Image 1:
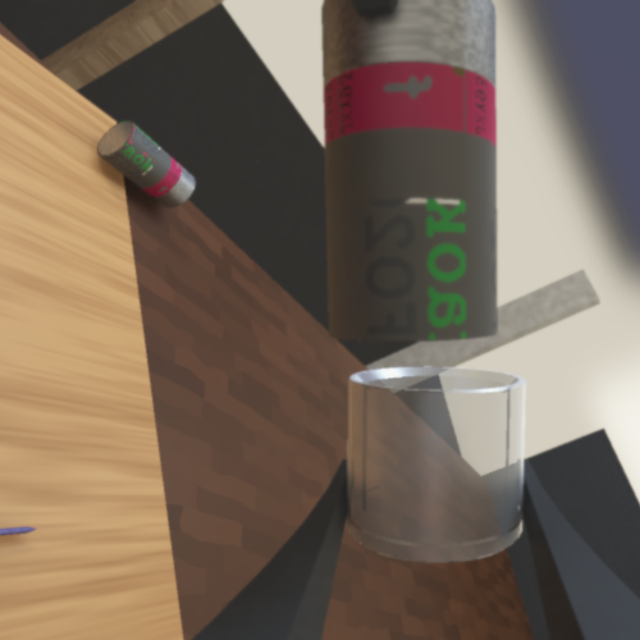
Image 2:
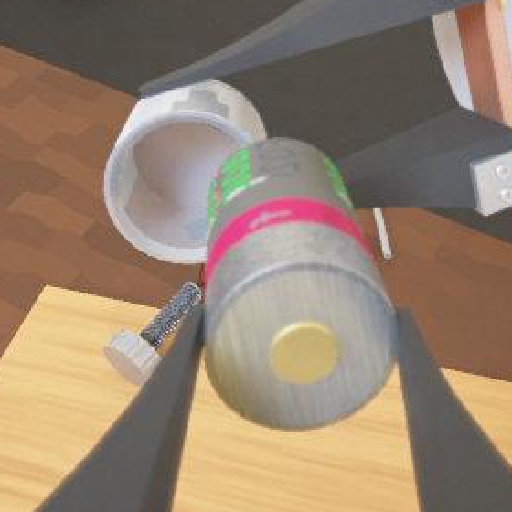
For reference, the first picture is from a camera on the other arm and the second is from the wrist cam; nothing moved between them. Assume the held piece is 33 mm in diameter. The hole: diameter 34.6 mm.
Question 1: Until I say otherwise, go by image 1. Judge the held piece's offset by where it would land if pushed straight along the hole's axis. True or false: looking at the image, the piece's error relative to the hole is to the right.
False
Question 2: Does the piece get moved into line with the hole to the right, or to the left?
right
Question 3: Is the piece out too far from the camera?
No
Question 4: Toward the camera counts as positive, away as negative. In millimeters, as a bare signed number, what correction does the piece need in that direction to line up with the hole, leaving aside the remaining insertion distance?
-21.2
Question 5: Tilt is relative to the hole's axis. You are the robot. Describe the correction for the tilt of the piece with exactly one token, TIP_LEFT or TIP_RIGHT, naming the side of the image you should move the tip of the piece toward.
TIP_LEFT
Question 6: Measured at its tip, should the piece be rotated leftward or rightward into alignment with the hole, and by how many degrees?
Leftward, 2°
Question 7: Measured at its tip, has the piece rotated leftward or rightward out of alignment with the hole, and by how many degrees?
Rightward, 2°
